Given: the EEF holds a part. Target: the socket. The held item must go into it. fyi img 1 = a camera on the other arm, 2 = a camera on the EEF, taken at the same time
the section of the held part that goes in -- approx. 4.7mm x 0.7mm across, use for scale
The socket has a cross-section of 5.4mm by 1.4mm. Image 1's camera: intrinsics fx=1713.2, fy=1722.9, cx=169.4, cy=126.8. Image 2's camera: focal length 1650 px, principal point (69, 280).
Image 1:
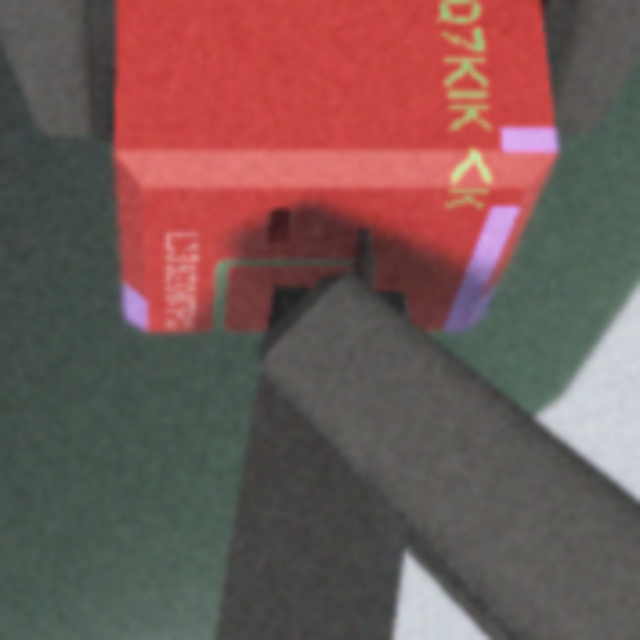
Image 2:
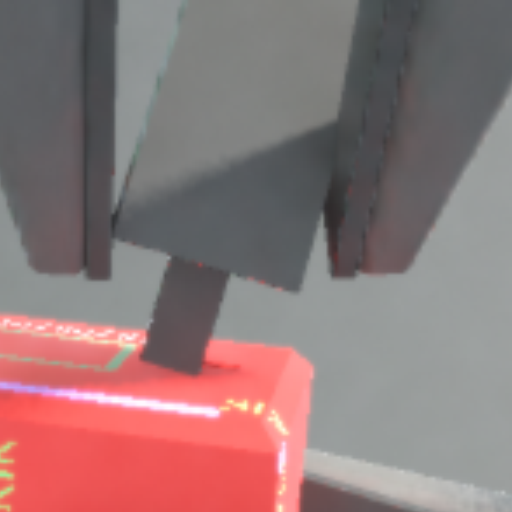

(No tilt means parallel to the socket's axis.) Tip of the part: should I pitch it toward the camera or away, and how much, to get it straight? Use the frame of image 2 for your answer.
Away, 10°
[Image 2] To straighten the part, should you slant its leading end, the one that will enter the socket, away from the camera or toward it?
away
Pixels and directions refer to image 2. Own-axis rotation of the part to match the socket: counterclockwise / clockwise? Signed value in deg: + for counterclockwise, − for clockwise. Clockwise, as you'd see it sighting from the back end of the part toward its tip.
-12
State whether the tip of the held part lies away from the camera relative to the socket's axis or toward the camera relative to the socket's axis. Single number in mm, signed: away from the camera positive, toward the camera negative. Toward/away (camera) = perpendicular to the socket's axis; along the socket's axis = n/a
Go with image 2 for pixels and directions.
-5.8
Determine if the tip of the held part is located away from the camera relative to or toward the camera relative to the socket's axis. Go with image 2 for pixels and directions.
toward
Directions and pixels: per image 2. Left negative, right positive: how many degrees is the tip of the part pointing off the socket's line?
-12°
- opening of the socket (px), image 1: (279, 226)
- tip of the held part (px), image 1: (368, 246)
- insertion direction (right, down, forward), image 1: [0.00, -0.89, 0.46]
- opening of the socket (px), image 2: (202, 363)
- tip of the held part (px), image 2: (168, 368)
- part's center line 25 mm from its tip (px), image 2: (264, 49)
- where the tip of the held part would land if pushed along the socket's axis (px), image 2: (168, 377)
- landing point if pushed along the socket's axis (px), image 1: (367, 237)
